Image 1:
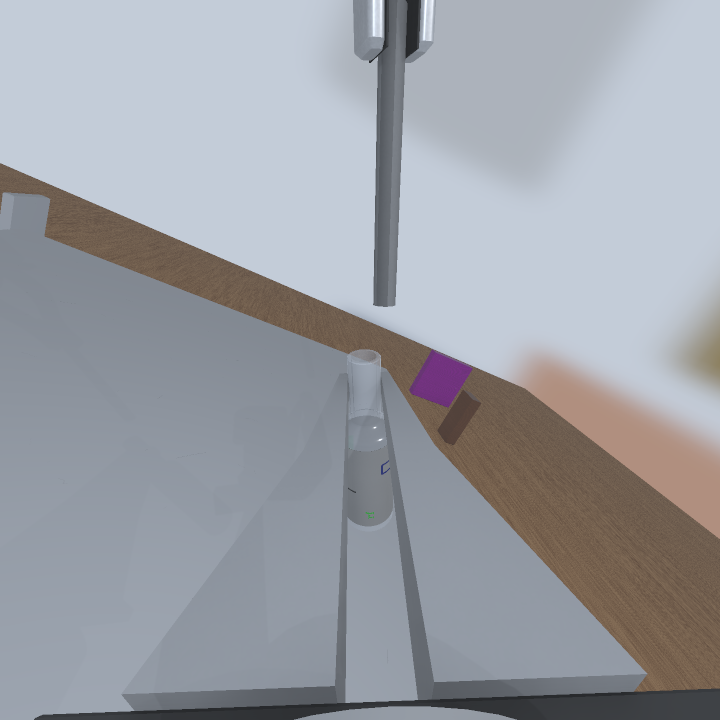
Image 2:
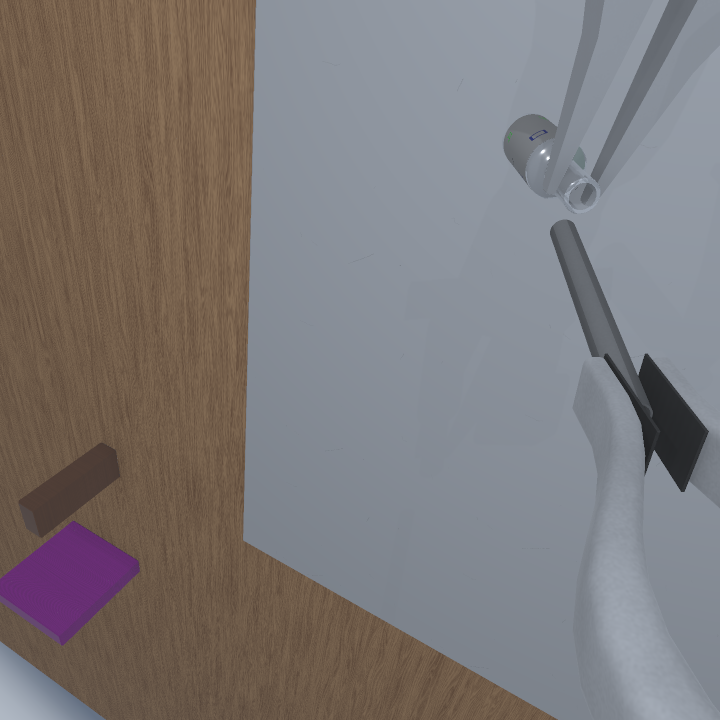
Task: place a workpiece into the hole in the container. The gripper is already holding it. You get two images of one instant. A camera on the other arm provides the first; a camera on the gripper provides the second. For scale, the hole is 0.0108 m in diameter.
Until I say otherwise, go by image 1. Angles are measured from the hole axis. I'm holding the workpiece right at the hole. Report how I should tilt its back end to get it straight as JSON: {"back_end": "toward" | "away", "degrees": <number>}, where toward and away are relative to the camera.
{"back_end": "toward", "degrees": 8}
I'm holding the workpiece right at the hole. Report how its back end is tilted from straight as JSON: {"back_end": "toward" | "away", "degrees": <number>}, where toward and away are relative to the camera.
{"back_end": "away", "degrees": 8}
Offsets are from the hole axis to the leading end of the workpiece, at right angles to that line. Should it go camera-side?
Yes.
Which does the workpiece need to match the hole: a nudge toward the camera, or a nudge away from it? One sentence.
It needs a nudge toward the camera.
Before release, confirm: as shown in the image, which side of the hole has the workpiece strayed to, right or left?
Right
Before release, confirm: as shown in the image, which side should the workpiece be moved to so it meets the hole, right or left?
Left
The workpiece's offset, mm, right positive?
9 mm
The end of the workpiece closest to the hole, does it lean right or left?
It leans left.
